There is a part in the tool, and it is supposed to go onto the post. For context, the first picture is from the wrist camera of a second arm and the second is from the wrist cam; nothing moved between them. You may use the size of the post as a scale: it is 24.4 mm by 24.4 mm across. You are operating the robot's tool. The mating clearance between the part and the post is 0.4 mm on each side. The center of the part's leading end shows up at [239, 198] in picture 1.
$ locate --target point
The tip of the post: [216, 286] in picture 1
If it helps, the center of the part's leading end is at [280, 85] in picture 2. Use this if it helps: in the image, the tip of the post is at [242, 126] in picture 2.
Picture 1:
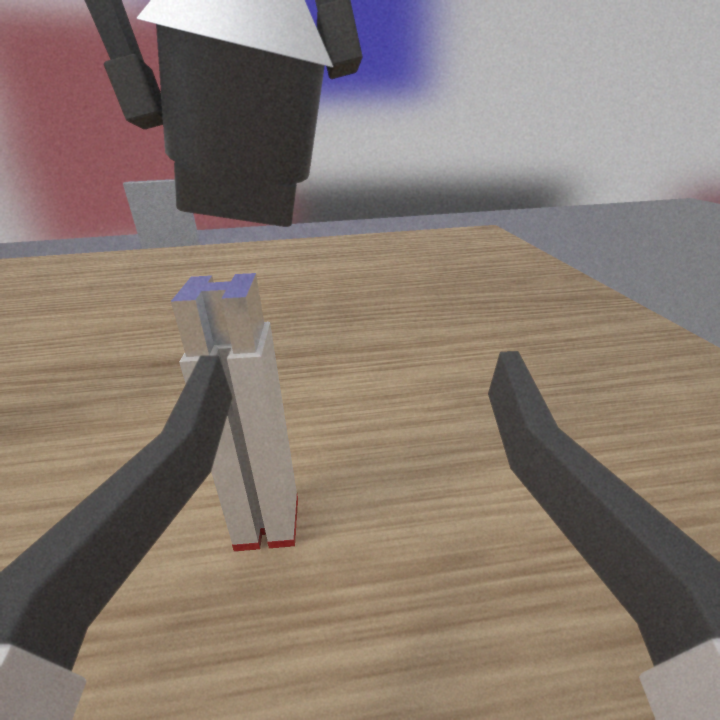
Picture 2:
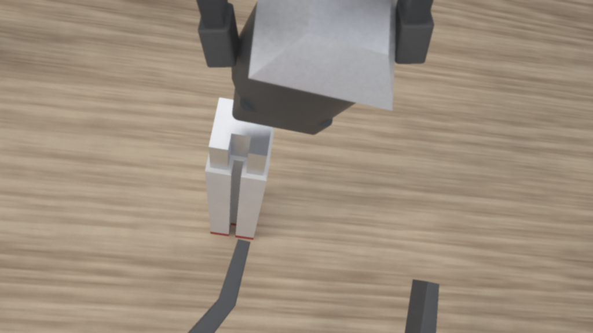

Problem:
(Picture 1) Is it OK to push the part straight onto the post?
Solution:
No. Swing the part's top 10.7 degrees left and 14.6 degrees to the far side, pivoting on its lower end. Turn it 4.5 degrees clockwise, as seen from its top. Shift the part 1.3 cm left and 0.1 cm to the near side. Then guide it straight on.
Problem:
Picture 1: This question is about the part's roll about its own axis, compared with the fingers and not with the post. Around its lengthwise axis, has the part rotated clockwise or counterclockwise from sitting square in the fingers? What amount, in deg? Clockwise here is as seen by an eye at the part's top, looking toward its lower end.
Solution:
Clockwise, 5.2 degrees
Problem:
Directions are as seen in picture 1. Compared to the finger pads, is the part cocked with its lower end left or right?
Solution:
Left
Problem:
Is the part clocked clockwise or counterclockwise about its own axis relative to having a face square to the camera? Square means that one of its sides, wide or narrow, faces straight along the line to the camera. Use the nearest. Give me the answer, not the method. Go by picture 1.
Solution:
Clockwise
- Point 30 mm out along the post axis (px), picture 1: [197, 196]
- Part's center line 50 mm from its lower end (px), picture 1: [246, 5]
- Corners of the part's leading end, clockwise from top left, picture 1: [193, 170], [290, 187], [291, 228], [174, 210]
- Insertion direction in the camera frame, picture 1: [0.04, 0.86, 0.50]
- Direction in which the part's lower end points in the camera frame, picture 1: [-0.22, 0.74, 0.64]
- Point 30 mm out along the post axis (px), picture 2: [246, 86]
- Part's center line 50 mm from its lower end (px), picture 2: [338, 22]
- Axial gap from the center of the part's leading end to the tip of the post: 2.8 cm
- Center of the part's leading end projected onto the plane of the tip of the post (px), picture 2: [272, 122]
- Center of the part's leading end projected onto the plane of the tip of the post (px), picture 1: [253, 280]
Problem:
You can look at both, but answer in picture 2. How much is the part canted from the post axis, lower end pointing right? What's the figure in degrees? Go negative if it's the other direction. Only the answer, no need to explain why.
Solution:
-13.6
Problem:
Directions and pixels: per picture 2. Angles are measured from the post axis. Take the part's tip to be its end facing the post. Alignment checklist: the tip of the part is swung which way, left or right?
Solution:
left
